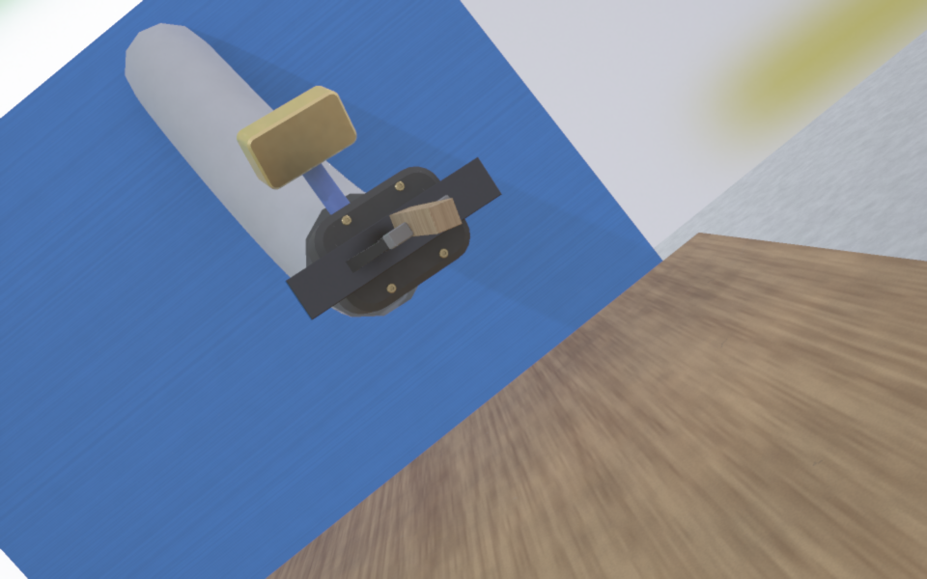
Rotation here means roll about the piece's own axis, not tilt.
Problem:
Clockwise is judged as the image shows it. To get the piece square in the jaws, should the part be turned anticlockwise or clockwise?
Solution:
anticlockwise

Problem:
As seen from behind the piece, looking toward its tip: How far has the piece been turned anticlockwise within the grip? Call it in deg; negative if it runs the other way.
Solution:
11
